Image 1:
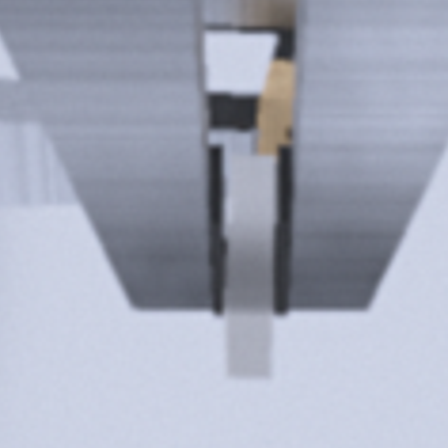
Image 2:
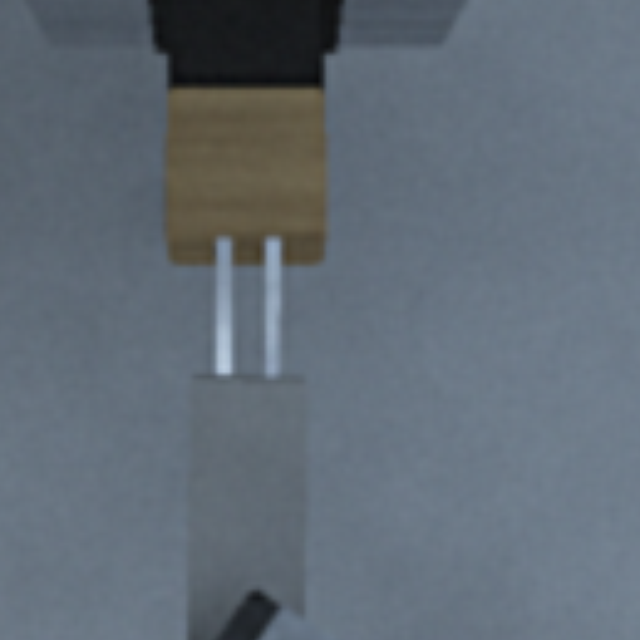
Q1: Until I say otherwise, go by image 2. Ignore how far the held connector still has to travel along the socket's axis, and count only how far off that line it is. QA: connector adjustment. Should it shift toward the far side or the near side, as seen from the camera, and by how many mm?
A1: Far side, 3.4 mm
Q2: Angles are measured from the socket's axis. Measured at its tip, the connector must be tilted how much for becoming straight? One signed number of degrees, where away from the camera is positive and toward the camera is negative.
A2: +5.8°
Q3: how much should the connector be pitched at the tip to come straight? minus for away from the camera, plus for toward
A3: -5.8°
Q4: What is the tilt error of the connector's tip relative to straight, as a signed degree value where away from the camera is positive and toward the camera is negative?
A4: -5.8°
